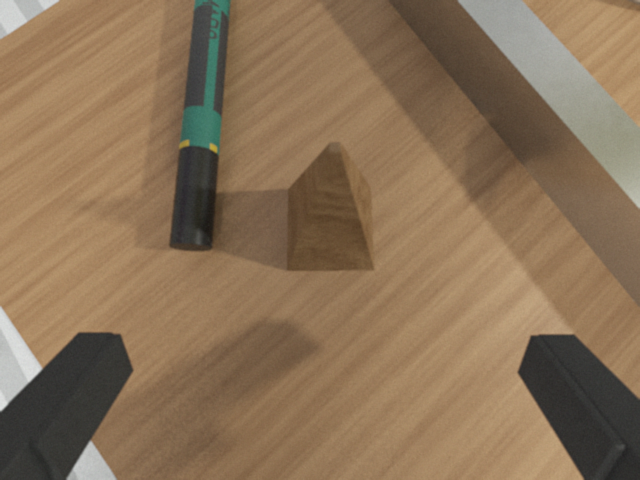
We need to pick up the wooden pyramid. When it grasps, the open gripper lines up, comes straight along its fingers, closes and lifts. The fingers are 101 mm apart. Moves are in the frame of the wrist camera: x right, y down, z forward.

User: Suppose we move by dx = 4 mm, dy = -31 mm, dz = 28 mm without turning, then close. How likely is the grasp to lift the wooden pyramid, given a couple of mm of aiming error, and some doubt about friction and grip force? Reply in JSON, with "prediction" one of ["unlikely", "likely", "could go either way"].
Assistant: {"prediction": "likely"}
